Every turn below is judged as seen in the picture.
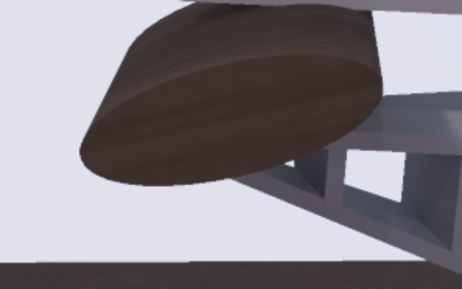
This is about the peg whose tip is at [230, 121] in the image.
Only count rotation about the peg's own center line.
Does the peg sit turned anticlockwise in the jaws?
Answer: yes

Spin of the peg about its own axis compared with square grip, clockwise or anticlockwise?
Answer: anticlockwise

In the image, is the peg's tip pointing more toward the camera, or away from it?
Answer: toward
